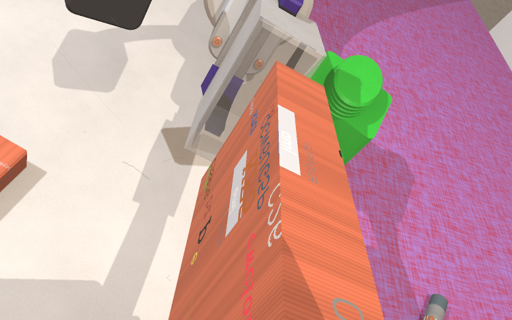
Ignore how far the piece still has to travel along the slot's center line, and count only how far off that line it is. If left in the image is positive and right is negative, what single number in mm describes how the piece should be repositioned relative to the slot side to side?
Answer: +3.0 mm
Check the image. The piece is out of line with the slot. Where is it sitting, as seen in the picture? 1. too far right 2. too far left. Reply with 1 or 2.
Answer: 1
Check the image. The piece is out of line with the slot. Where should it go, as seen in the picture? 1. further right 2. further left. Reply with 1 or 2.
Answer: 2
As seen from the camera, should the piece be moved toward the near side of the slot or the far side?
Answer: far
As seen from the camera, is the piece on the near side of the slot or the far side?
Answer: near
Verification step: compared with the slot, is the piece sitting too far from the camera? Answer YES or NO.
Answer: NO
